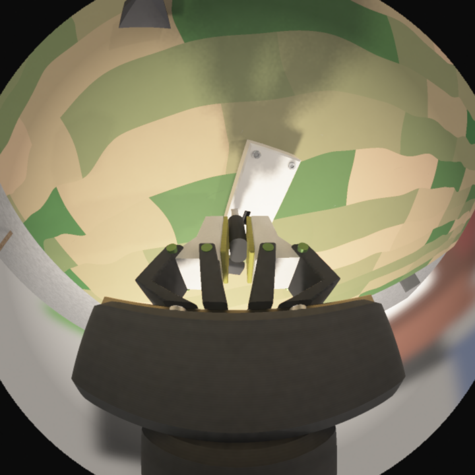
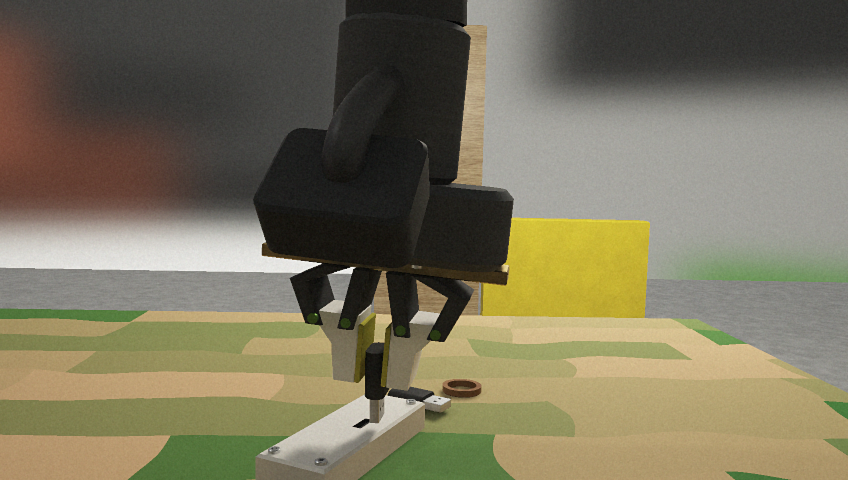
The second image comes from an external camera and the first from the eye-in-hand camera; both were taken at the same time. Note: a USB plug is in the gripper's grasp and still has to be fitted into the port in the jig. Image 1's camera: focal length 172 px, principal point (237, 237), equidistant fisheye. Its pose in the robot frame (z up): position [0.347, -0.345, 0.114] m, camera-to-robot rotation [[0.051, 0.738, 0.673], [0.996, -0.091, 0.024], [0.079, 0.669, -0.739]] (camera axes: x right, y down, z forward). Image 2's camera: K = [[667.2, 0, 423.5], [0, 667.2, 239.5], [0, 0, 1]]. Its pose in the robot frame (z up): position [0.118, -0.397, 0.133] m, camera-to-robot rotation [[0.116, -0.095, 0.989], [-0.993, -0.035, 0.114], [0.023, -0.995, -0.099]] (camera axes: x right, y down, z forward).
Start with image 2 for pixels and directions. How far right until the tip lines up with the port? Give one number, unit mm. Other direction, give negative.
-6.5
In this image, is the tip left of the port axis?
No
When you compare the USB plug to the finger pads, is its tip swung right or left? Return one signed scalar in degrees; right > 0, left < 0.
+4
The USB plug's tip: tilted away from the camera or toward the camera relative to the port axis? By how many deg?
Away, 3 deg
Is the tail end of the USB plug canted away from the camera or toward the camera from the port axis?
Toward
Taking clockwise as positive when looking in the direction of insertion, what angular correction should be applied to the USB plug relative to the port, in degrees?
16°
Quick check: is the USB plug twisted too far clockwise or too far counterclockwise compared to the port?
counterclockwise
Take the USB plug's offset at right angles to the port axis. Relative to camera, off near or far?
Near
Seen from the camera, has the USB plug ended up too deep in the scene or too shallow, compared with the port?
Too shallow
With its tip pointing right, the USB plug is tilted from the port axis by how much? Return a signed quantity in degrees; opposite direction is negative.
0
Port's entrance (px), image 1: (245, 217)
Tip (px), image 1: (234, 216)
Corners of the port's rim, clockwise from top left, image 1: (244, 210), (251, 211), (246, 224), (239, 223)
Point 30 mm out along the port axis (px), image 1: (251, 247)
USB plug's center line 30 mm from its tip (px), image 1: (238, 246)
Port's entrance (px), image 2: (363, 423)
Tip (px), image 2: (377, 418)
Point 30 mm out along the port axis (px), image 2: (363, 361)
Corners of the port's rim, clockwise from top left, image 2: (351, 426), (365, 418), (373, 420), (360, 428)
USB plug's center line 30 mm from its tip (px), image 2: (377, 355)
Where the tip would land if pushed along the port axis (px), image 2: (376, 429)
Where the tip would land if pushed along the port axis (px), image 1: (234, 211)
